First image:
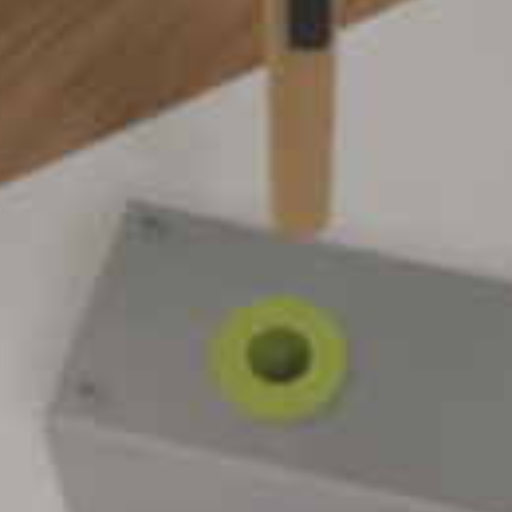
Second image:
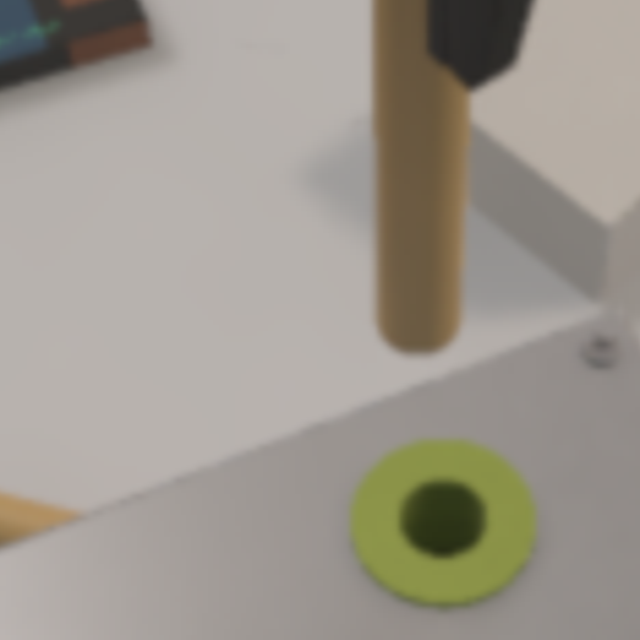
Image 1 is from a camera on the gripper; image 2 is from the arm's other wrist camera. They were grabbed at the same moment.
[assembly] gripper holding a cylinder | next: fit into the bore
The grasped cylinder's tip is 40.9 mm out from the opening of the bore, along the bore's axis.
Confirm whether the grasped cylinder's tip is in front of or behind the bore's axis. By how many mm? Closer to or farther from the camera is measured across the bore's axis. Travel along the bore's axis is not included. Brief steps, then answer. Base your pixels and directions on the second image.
The second image: tip at x=418, y=320, bore at x=443, y=518
The first image: tip at x=300, y=212, bore at x=279, y=355
Let g be the gap along the axis, d the offset away from the second image's camera, and s the offset to the right in the second image
s ≈ -3.1 mm
In the second image it looks 18.3 mm out along the axis: 0.47 g + 0.88 d + 0.01 s = 18.3
In the first image it looks 18.2 mm out along the axis: 0.47 g - 0.66 d + 0.59 s = 18.2
Solving: g = 41.1 mm, d = -1.1 mm
So: in front, 1.1 mm
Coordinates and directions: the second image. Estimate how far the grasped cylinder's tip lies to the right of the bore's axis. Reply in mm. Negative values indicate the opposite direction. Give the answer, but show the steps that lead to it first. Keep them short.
Tip at x=418, y=320, bore at x=443, y=518
Gap along the axis ≈ 40.9 mm
Pushed straight in, it lands at x=414, y=526
Its miss has a component of 28.3 px to the left
Scale that way ≈ 9.25 px/mm
Offset = 28.3 / 9.25 = 3.1 mm
So: -3.1
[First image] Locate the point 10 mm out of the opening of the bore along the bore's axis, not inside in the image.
x=278, y=322
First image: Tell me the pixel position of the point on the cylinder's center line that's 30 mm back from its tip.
x=301, y=69
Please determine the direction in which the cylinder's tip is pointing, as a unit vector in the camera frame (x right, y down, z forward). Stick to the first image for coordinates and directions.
[-0.01, 0.59, 0.80]
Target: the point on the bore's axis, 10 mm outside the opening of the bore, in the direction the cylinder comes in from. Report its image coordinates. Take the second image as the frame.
x=445, y=473
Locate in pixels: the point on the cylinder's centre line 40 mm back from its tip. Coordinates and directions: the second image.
x=423, y=44
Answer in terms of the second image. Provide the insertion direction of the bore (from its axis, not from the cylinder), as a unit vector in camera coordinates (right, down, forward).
[-0.01, 0.59, 0.80]
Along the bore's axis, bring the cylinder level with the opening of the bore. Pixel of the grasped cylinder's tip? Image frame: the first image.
x=299, y=362
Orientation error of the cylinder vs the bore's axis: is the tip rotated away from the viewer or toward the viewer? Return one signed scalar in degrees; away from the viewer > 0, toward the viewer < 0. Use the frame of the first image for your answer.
0
